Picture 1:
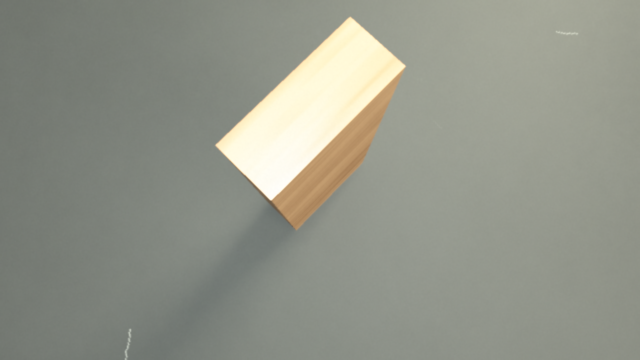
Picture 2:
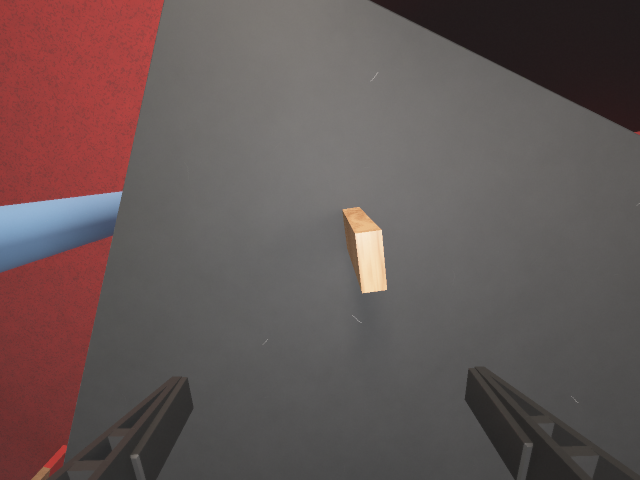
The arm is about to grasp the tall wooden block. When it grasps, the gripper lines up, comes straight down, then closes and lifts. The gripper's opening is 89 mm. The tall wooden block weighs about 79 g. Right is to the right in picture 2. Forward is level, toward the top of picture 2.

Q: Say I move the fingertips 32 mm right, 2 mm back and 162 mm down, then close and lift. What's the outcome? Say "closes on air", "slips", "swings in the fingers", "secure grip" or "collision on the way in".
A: secure grip

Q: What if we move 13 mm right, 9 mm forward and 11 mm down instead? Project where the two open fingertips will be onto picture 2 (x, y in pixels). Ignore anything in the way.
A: (239, 346) and (489, 338)
